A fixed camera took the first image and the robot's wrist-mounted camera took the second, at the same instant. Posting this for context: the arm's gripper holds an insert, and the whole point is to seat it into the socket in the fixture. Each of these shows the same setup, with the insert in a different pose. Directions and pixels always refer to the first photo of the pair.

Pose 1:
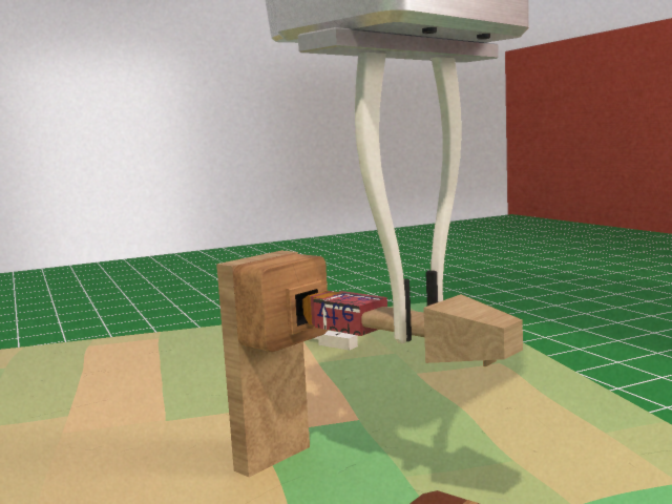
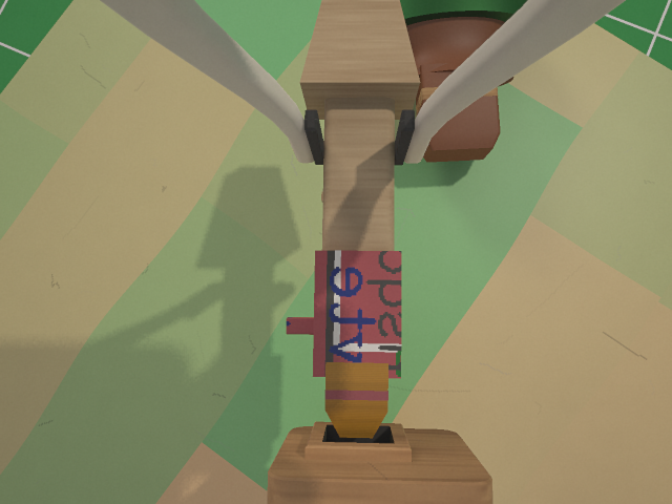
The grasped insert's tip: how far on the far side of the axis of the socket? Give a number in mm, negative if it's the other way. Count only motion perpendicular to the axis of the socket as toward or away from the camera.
0
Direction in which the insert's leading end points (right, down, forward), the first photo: [-0.74, -0.07, 0.67]

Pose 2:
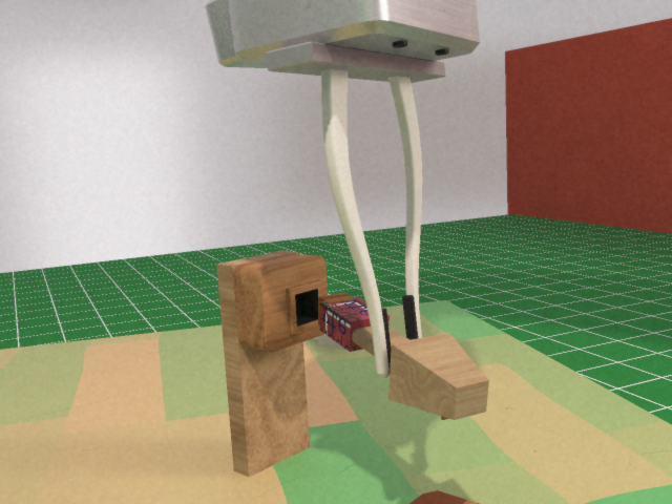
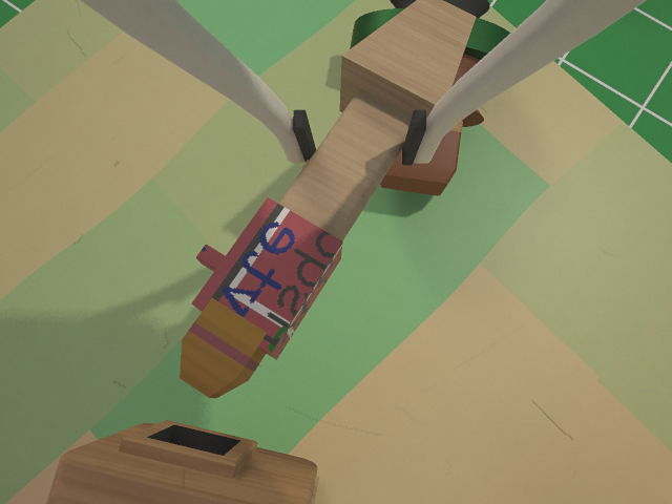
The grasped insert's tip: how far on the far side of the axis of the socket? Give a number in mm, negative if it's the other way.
1
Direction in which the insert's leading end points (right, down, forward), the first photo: [-0.48, -0.25, 0.84]

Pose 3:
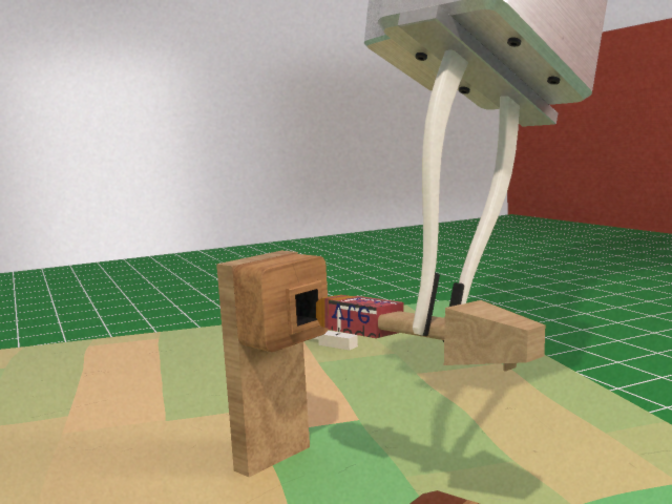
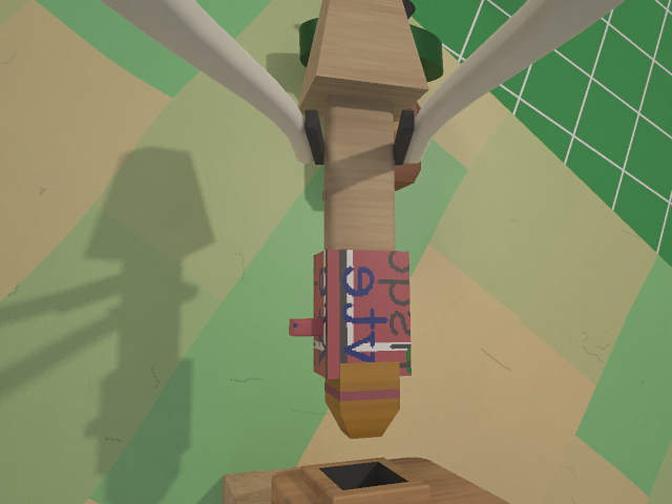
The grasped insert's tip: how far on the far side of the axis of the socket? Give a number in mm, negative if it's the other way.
0
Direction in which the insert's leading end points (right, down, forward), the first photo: [-0.75, -0.07, 0.66]

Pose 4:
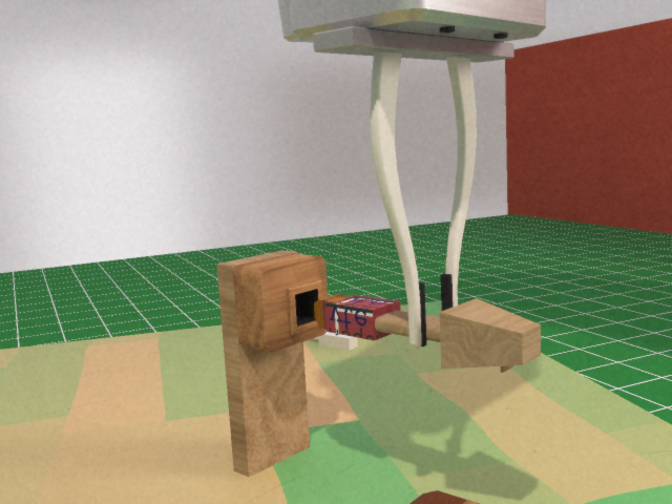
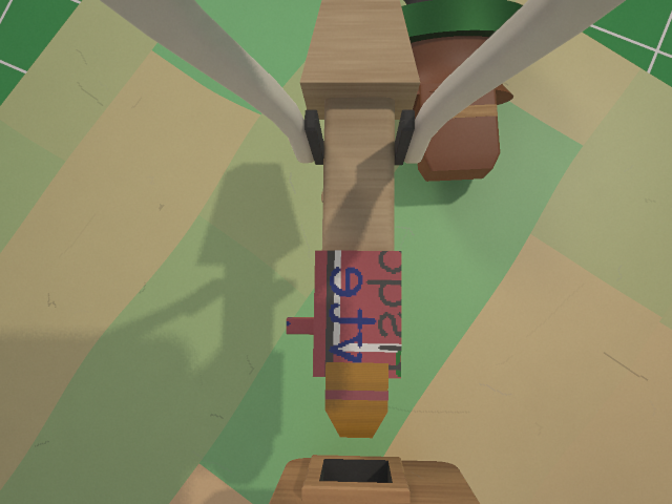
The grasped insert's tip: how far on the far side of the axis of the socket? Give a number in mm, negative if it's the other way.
0
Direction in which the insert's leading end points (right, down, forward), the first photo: [-0.74, -0.07, 0.67]

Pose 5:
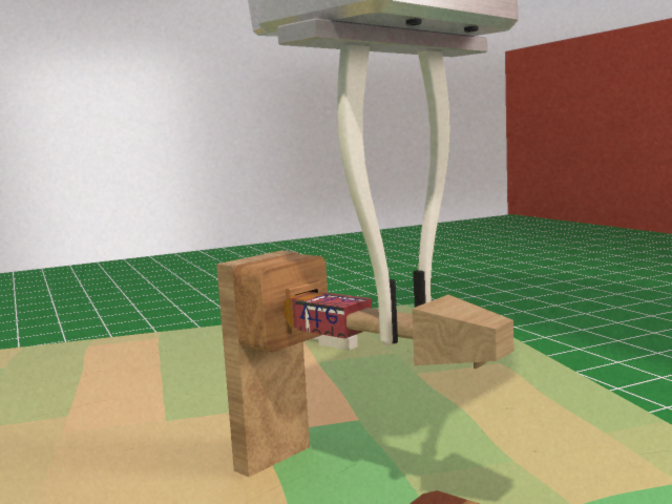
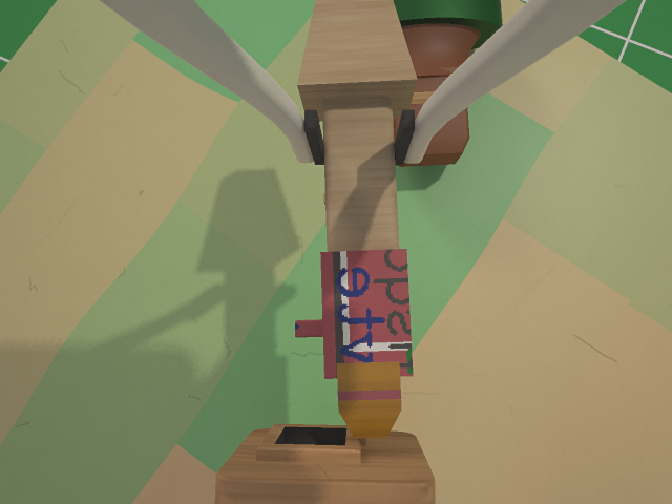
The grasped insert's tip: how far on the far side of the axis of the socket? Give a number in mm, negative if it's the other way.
-13
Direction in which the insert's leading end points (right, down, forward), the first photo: [-0.77, -0.06, 0.63]
